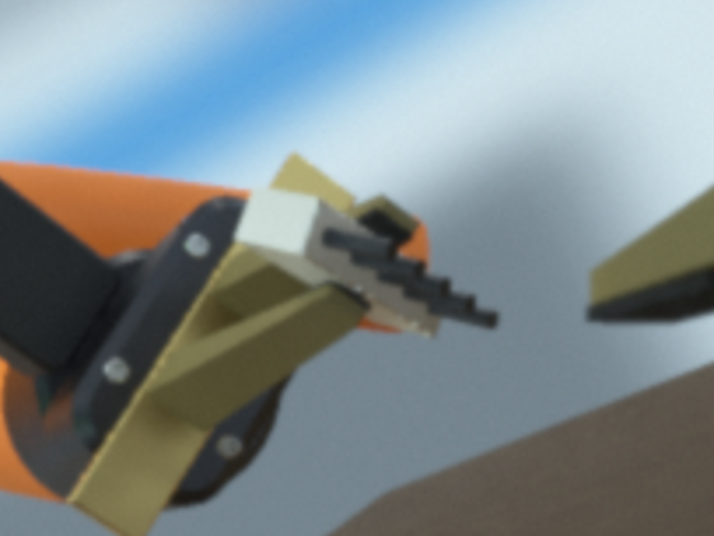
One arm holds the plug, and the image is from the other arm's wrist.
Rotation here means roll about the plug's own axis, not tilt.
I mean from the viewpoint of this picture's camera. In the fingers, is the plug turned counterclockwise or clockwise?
Counterclockwise
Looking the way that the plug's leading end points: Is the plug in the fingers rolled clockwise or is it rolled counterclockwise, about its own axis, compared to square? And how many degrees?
16° clockwise
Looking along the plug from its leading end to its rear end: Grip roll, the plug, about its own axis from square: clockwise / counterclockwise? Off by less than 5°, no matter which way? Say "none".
Counterclockwise
